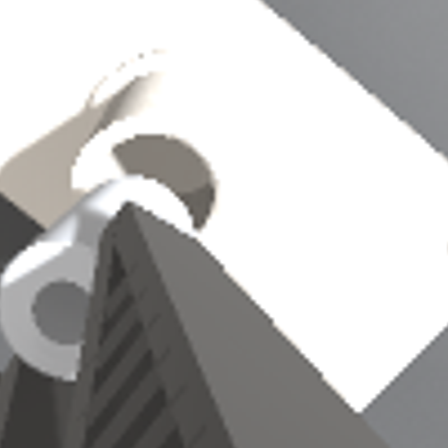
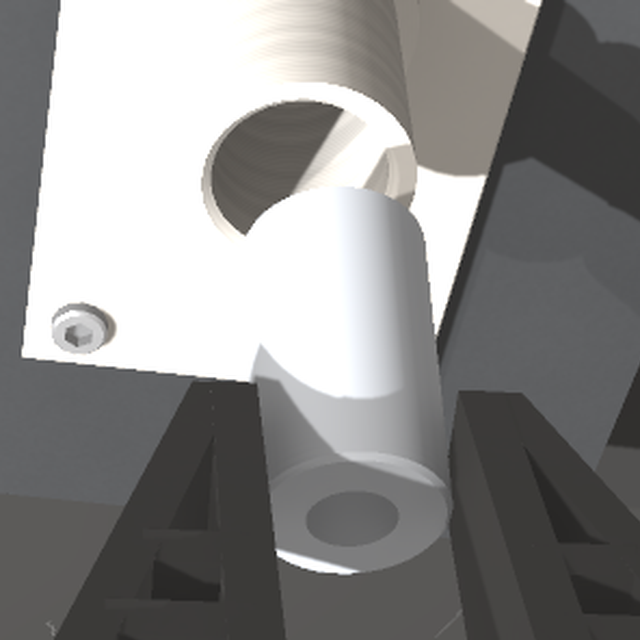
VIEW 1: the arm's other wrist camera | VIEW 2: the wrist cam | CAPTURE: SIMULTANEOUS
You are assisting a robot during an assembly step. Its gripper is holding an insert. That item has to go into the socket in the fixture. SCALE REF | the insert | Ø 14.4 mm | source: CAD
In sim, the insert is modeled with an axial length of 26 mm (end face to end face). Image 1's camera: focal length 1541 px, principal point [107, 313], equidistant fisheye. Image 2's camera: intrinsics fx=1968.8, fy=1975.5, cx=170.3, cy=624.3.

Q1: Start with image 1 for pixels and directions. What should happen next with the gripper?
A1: Swing the insert's rear end 8° right, pivoting on its tip. Move the insert 2 mm to the near side. Then guide it straight in.
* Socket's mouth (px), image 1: [151, 195]
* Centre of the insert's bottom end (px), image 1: [132, 238]
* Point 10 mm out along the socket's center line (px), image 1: [141, 224]
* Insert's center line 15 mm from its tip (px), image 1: [95, 279]
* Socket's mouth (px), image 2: [300, 183]
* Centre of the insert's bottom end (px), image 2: [333, 253]
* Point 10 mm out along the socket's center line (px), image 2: [305, 260]
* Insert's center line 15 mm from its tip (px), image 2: [344, 401]
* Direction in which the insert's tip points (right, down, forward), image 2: [-0.01, -0.84, 0.55]
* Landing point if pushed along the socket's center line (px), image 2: [327, 182]
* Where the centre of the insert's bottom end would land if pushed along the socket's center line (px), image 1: [142, 210]
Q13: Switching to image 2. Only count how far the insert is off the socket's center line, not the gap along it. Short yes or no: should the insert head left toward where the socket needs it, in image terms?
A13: Yes
